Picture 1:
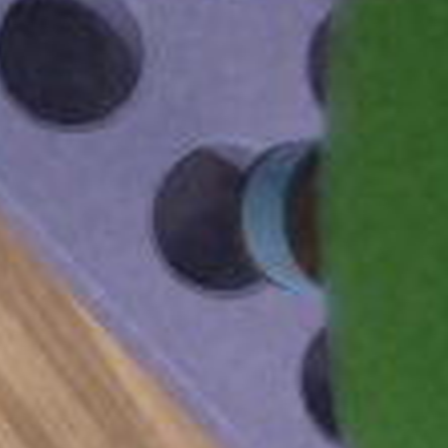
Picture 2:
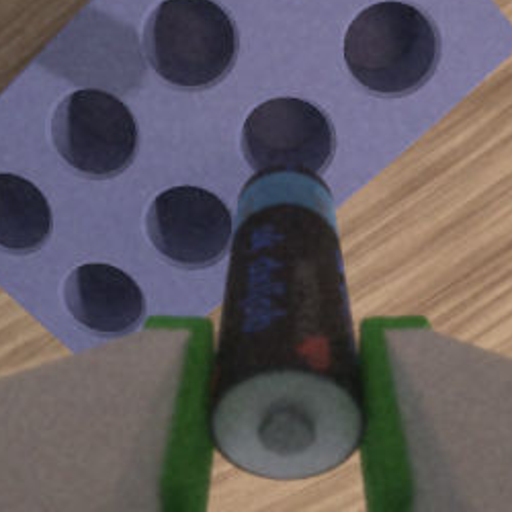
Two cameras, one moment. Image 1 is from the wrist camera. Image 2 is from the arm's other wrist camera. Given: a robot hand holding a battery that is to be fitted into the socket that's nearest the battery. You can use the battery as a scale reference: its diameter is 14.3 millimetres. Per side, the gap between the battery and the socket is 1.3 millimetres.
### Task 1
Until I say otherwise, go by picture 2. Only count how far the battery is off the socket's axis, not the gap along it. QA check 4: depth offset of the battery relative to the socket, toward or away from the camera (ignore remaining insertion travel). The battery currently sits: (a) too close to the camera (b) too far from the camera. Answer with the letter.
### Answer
b

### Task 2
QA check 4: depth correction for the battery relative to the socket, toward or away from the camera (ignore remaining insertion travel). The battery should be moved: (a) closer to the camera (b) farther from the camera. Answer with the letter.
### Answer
a

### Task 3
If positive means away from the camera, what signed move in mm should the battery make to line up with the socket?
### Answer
-1 mm
